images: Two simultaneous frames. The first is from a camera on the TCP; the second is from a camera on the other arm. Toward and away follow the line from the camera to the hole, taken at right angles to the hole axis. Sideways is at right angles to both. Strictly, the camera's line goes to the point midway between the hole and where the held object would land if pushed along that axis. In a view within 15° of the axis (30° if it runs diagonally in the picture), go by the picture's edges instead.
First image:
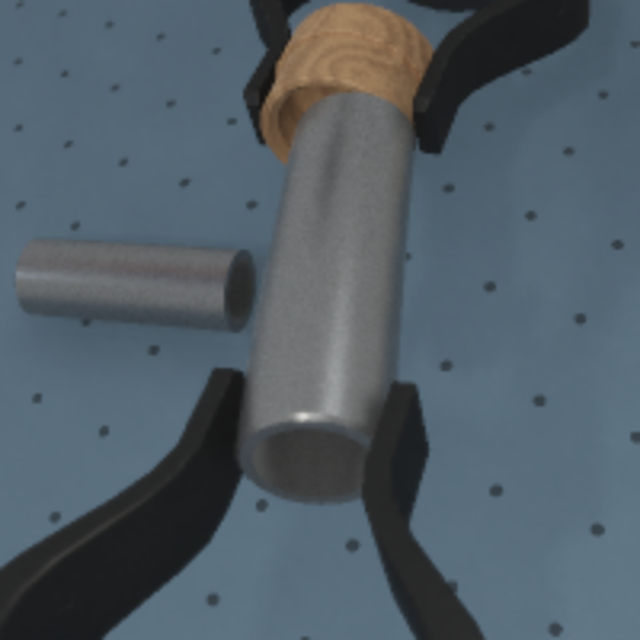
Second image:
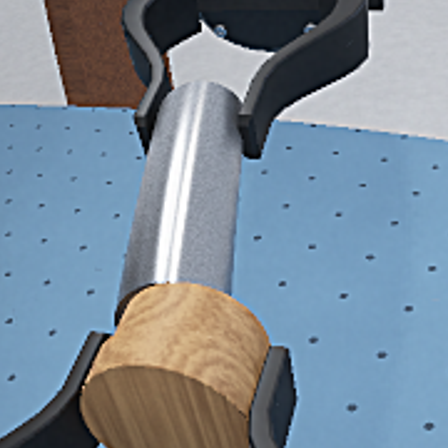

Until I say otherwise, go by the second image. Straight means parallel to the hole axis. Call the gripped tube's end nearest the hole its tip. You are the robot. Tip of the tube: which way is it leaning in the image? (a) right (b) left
a

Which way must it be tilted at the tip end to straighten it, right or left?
left
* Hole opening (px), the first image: [332, 136]
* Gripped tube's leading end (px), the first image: [354, 141]
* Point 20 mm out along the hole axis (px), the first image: [303, 204]
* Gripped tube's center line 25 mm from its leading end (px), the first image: [341, 223]
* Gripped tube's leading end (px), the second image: [172, 324]
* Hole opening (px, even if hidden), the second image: [196, 339]
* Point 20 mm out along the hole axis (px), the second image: [219, 277]
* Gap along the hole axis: 3 mm
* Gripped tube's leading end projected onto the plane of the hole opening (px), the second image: [168, 333]
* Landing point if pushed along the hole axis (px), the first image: [358, 132]

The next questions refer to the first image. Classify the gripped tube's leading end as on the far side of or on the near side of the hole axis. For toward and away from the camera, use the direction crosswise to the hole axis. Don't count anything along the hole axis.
Near side

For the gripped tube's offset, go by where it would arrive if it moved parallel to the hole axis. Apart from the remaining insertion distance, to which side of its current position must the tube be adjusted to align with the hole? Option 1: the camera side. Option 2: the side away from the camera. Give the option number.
2
